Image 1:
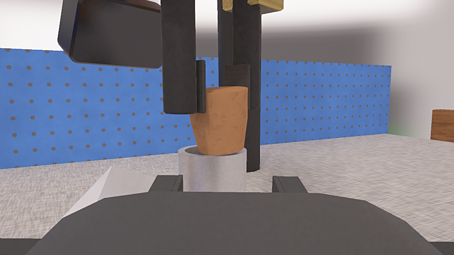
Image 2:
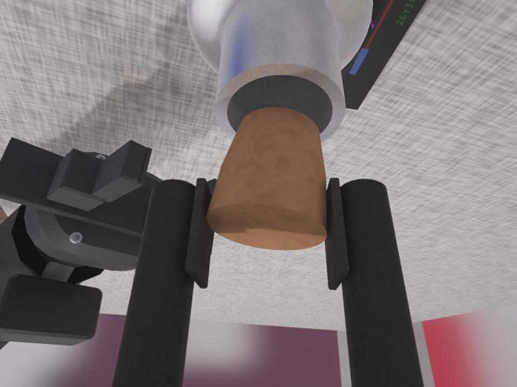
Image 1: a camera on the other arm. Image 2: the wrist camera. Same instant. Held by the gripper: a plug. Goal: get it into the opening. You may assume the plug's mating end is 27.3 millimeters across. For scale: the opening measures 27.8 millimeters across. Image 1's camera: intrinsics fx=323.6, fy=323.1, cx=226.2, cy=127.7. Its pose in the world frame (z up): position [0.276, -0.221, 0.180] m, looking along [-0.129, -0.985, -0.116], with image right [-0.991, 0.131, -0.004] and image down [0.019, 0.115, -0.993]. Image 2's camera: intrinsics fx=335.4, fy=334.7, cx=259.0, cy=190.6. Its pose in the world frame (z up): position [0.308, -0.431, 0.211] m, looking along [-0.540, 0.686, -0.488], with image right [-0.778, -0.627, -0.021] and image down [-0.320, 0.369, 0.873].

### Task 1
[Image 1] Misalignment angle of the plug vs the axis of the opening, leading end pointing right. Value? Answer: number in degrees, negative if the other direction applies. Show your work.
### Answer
Leading end at (221, 148)
20 mm back along its center line: (218, 107)
If it were straight, that would be at (220, 107)
The difference has a component of 2.6 px left
At about 2.09 px/mm, that's 2.6 / 2.09 = 1.2 mm
Its tail end leans asin(1.2 / 20) = 3° that way, so its leading end points right
Final answer: 3

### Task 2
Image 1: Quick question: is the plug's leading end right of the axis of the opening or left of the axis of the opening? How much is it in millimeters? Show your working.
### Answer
Leading end at (221, 148), opening at (212, 149)
Gap along the axis ≈ 1.5 mm
Pushed straight in, it lands at (221, 151)
Its miss has a component of 8.6 px right
Scale that way ≈ 2.02 px/mm
Offset = 8.6 / 2.02 = 4.3 mm
Final answer: 4.3 mm right

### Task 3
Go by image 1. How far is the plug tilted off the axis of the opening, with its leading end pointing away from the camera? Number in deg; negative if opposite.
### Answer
6

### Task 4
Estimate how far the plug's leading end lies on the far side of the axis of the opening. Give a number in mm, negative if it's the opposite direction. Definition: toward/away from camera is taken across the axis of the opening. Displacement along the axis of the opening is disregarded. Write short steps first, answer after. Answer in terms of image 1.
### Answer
Image 1: leading end at (221, 148), opening at (212, 149)
Image 2: leading end at (279, 134), opening at (279, 116)
Let g be the gap along the axis, d the offset away from image 1's camera, and s the offset to the right in image 1
s ≈ 4.2 mm
In image 1 it looks 0.7 mm out along the axis: 0.98 g + 0.18 d = 0.7
In image 2 it looks -0.2 mm across the axis (right is positive): 0.74 d + 0.67 s = -0.2
Solving: g = 1.5 mm, d = -4.1 mm
Final answer: -4.1
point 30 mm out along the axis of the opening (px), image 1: (211, 89)
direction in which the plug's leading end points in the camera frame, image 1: [0.06, 0.97, 0.22]
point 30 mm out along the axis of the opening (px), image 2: (280, 219)
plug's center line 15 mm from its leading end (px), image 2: (272, 181)
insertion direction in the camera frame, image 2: [0.02, -0.87, 0.49]
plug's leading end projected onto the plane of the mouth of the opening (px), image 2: (278, 130)

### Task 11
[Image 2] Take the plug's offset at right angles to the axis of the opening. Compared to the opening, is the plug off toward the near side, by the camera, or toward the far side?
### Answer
Toward the far side, 5.9 mm.

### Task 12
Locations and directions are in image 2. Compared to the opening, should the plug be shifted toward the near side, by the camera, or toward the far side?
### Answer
Toward the near side, 5.9 mm.
